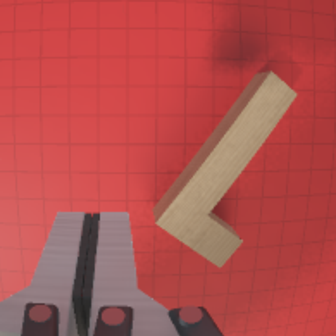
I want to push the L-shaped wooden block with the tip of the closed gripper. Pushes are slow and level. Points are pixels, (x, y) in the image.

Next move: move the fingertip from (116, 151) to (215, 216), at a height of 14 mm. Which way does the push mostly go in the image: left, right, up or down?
right

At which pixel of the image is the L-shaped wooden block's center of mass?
(220, 172)

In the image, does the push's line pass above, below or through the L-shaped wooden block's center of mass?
Below it

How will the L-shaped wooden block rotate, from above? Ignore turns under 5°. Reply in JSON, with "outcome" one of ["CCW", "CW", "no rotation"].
{"outcome": "CCW"}
